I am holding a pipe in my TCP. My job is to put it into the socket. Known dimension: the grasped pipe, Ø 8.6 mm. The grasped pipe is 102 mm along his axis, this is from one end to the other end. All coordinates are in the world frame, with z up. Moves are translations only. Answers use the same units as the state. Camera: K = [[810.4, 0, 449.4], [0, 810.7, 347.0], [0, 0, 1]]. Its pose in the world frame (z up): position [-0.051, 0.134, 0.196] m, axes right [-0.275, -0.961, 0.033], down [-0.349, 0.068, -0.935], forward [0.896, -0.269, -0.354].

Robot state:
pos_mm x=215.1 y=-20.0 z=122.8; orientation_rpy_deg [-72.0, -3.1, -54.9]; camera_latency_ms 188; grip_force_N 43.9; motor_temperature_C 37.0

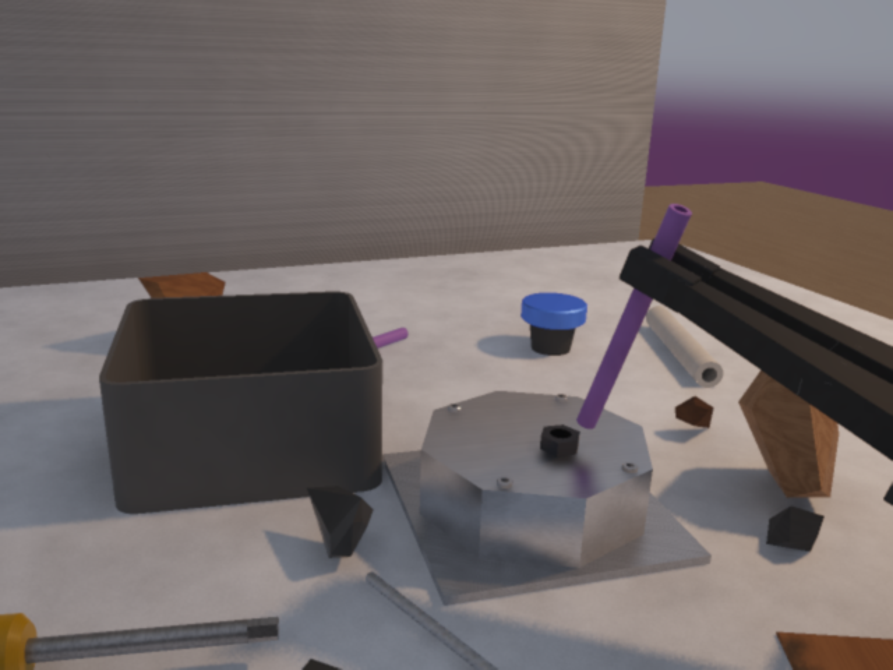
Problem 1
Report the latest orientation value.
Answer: [-72.0, -3.1, -54.9]
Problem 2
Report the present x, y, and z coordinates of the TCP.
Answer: x=215.1 y=-20.0 z=122.8
